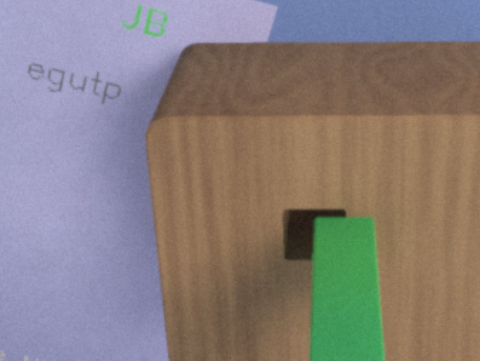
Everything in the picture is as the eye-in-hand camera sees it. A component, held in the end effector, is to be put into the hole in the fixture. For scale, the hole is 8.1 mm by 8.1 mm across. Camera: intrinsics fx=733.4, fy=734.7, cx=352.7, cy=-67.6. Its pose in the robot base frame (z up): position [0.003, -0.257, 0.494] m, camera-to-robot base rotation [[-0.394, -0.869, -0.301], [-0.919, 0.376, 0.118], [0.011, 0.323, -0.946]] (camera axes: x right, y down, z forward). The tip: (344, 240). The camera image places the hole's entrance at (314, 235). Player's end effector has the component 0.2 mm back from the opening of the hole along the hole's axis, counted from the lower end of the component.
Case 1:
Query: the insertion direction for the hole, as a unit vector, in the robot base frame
[0.00, 0.00, -1.00]

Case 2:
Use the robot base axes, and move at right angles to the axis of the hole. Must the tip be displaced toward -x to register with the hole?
no

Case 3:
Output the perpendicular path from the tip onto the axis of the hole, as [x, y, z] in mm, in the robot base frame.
[2.2, 3.2, 0.0]

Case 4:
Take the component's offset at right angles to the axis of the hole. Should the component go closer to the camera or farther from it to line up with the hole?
Closer

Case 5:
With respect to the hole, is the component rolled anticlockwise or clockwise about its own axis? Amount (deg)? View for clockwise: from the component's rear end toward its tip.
0 degrees

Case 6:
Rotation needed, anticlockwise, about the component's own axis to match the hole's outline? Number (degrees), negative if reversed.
0

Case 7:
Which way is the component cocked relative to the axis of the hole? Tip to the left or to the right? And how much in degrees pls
1 degree left

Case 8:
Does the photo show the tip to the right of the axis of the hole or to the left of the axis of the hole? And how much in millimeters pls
3.8 mm right

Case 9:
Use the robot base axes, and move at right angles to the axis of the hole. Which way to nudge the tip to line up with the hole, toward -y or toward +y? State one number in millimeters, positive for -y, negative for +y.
-3.2
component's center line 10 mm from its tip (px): (345, 302)
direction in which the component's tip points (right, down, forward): [-0.02, -0.31, 0.95]
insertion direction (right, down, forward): [-0.01, -0.32, 0.95]
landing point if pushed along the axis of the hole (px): (344, 239)
